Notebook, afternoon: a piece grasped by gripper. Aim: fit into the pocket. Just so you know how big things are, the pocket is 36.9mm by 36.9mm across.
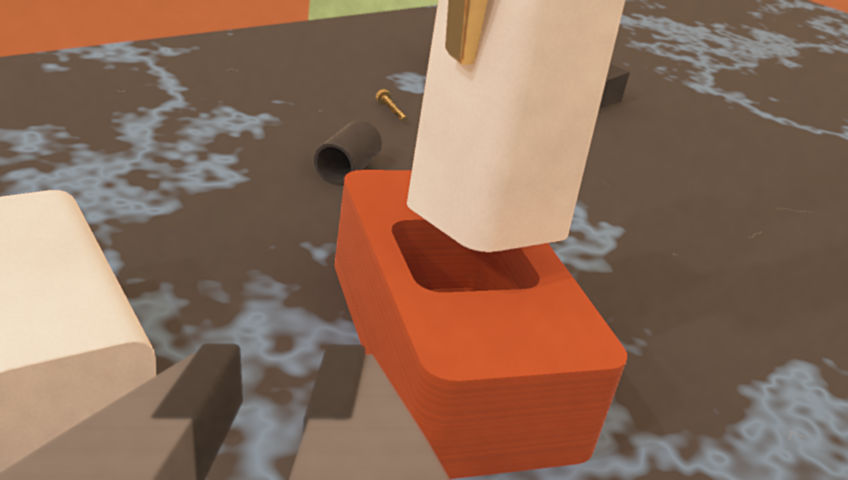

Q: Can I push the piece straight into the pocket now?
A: Not yet. Swing the piece's top 8 degrees toward the camera, pivoting on its bottom. Turn it 17 degrees clockwise, as seen from its top. Move the piece 4.3 mm left. Then guide it straight in.

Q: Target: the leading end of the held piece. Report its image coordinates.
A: (486, 219)

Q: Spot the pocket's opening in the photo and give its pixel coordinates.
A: (464, 252)

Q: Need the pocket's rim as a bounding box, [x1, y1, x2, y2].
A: [386, 218, 547, 293]

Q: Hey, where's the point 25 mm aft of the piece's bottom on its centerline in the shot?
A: (503, 133)

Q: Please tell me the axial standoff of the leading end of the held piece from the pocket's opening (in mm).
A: 11.9
